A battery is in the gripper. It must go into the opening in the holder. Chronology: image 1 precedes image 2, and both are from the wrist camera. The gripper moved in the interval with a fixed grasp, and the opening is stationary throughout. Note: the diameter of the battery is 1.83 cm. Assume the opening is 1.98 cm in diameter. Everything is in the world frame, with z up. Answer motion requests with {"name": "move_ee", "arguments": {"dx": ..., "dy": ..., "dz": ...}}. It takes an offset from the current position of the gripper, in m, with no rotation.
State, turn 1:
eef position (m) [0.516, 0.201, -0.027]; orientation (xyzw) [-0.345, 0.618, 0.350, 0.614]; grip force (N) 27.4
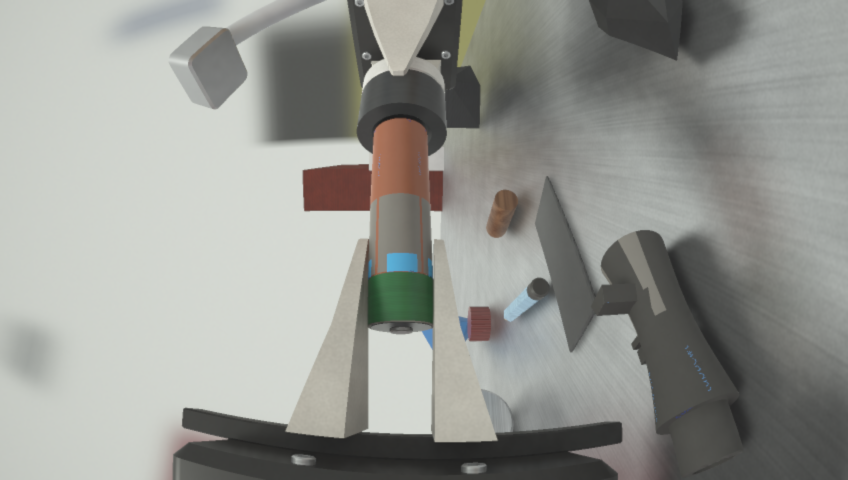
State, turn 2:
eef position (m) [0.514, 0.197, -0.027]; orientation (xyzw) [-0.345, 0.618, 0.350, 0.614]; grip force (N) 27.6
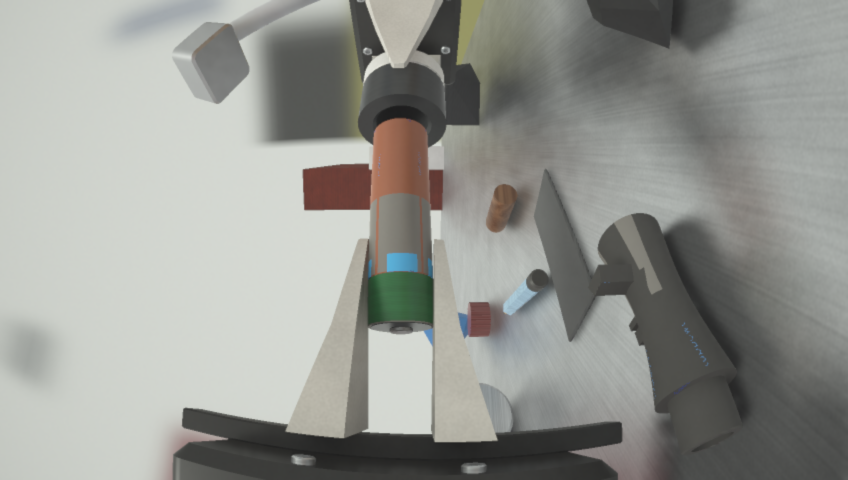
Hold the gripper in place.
{"name": "move_ee", "arguments": {"dx": 0.000, "dy": 0.000, "dz": 0.000}}

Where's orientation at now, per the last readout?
[-0.345, 0.618, 0.350, 0.614]

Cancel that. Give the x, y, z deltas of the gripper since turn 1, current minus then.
[-0.002, -0.004, 0.000]
